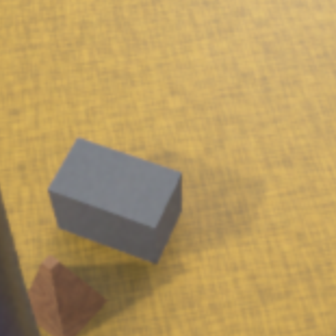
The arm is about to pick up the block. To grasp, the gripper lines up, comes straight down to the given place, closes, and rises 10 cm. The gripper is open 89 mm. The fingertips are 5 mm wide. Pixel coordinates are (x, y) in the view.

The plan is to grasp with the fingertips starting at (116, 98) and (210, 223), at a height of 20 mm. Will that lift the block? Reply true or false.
false
